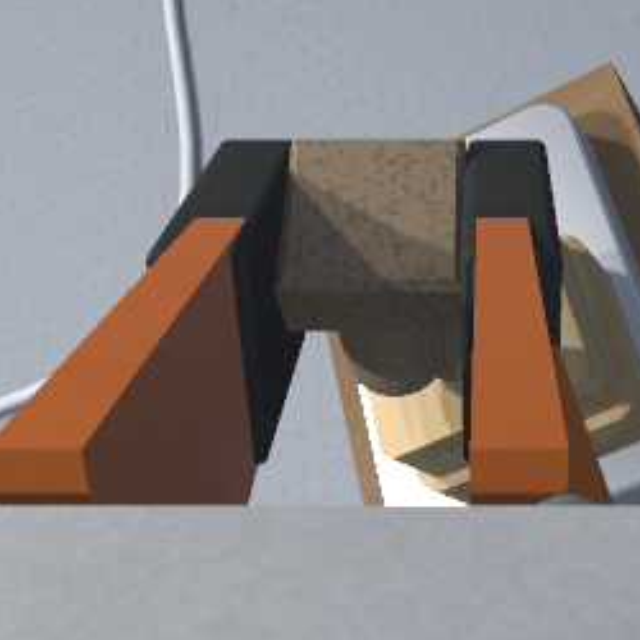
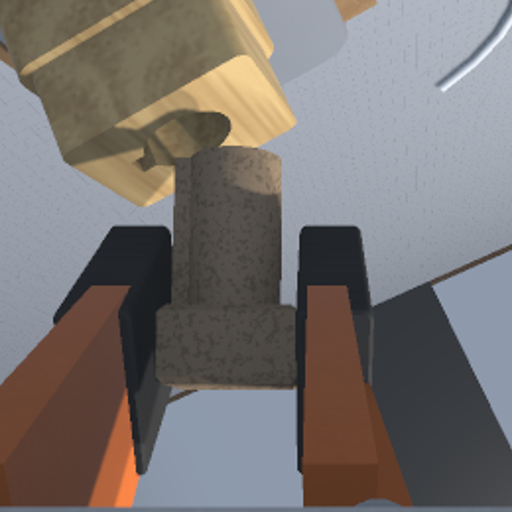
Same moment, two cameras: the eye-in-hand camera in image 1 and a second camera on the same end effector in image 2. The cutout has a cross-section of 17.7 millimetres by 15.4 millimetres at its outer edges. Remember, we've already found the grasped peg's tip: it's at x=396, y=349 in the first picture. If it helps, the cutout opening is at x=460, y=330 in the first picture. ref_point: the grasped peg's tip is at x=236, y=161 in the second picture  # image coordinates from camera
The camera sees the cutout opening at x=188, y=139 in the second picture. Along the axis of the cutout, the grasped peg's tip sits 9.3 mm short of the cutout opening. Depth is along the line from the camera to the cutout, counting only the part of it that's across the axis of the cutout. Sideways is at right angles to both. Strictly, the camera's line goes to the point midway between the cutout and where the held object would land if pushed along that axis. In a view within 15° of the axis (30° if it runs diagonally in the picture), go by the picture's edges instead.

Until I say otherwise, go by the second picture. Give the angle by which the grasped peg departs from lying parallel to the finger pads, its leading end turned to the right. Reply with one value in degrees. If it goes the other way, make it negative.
0
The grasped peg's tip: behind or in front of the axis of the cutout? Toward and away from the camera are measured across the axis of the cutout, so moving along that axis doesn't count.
in front
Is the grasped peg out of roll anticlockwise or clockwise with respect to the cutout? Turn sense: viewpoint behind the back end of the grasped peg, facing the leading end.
clockwise
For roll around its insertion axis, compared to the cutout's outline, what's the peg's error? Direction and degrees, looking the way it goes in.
Clockwise 15°
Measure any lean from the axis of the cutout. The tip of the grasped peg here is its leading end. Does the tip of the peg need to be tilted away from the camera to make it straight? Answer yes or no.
yes
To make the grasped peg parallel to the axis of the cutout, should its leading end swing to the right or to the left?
left
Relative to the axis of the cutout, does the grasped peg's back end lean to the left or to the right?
left
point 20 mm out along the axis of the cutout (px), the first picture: x=397, y=284
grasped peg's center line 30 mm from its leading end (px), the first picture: x=377, y=235
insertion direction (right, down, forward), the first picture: [0.39, 0.36, 0.85]
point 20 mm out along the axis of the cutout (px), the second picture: x=232, y=243
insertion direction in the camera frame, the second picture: [-0.39, -0.89, 0.25]
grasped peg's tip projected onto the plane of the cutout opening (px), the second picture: x=215, y=113
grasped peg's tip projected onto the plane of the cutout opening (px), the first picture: x=426, y=367
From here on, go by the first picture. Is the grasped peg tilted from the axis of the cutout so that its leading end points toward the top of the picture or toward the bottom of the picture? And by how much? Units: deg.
down, 20°
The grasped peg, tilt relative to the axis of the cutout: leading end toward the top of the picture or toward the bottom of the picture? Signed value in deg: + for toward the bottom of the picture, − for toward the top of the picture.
20
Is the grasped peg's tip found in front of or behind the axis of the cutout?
behind
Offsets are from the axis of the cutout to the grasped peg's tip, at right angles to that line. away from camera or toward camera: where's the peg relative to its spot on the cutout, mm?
away from camera, 1.4 mm
